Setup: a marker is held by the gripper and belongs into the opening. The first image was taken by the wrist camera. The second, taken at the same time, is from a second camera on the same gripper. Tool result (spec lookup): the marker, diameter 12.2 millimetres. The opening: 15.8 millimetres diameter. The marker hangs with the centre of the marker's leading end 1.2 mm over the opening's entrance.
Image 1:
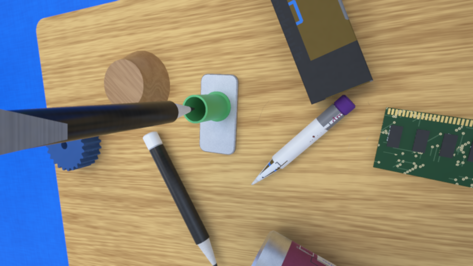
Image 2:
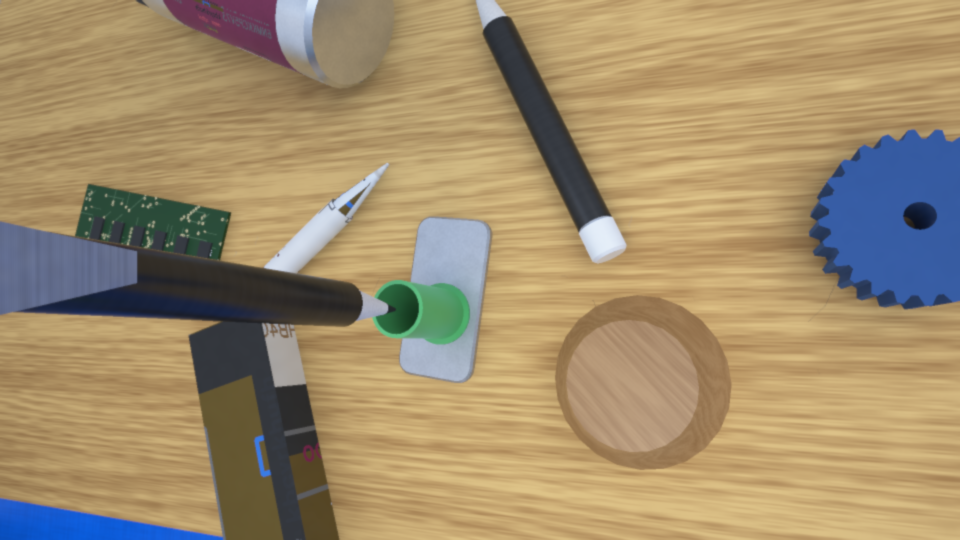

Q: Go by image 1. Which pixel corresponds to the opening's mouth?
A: (194, 109)
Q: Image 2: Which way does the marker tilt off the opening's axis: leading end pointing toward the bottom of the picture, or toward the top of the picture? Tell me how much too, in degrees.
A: 0°
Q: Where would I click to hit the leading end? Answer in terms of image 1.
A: (193, 108)
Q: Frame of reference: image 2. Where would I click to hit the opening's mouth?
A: (396, 308)
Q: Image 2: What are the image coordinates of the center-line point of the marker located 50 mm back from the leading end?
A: (287, 298)
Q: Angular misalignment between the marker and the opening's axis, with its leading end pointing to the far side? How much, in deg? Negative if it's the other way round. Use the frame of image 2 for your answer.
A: 0
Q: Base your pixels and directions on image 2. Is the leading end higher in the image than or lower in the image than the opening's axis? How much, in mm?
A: lower, 0.3 mm
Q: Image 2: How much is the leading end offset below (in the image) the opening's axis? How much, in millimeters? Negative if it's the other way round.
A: 0.3
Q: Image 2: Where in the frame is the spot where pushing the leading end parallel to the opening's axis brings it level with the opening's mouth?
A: (396, 309)
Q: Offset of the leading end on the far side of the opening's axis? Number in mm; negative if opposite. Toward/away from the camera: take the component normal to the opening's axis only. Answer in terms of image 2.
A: 0.1
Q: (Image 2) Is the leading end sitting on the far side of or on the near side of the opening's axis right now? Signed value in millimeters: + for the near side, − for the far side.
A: -0.1
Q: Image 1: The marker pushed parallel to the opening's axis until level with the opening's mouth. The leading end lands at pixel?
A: (194, 108)
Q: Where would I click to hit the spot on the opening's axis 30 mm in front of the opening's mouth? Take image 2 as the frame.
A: (341, 302)
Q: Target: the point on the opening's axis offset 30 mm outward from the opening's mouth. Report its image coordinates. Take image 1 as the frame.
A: (167, 112)
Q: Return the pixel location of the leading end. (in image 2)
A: (394, 309)
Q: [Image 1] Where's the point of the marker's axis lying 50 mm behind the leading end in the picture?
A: (141, 115)
